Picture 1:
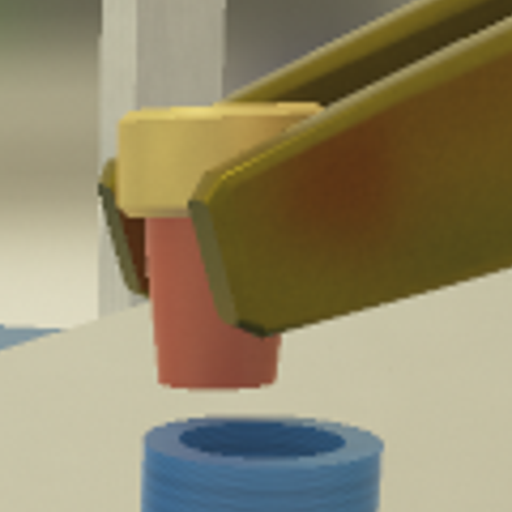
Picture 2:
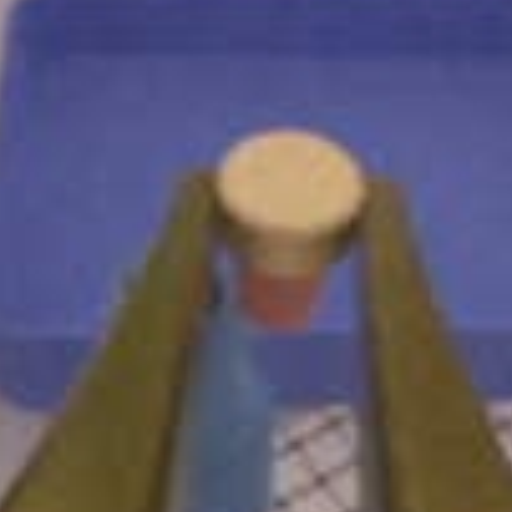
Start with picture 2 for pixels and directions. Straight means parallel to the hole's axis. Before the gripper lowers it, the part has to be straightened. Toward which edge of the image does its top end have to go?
Left

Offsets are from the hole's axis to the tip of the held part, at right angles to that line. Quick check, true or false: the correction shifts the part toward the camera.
False

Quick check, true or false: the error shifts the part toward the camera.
True

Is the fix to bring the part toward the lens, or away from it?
Away from the lens, 3.5 mm.

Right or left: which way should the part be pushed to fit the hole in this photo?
It should be pushed to the left.

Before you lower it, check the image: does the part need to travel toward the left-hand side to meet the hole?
Yes

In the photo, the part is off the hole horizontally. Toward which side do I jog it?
The left side
